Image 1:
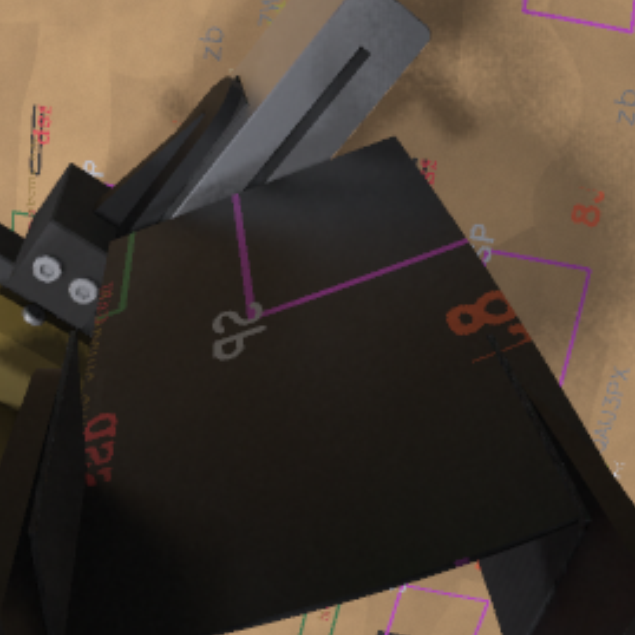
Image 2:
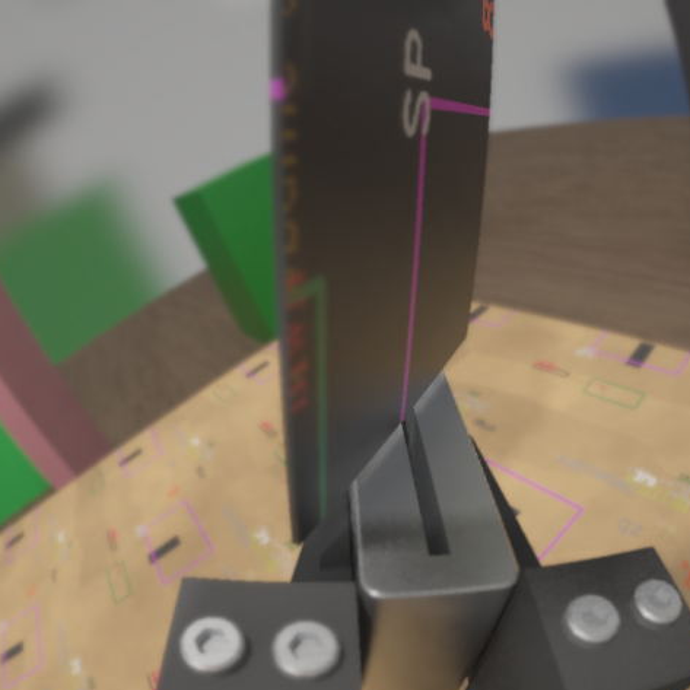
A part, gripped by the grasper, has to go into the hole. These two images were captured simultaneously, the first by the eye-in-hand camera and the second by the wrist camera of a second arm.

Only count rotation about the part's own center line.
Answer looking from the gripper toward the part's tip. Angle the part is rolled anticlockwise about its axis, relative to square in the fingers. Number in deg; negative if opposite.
+24

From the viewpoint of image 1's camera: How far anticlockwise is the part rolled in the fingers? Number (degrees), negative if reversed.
+24

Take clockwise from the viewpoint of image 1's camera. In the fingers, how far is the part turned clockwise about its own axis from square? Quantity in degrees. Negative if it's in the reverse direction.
-24
